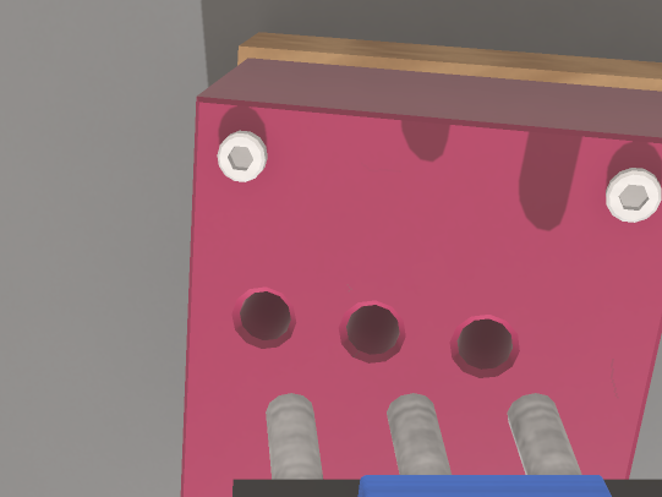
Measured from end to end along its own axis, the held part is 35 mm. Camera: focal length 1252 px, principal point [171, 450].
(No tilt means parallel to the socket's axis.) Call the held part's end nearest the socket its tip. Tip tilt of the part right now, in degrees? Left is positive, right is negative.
+18°
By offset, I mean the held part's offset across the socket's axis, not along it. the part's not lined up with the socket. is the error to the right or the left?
to the right
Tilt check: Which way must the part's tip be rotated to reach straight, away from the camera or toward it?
The tip must be rotated 11° away from the camera.
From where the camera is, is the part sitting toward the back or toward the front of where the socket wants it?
back
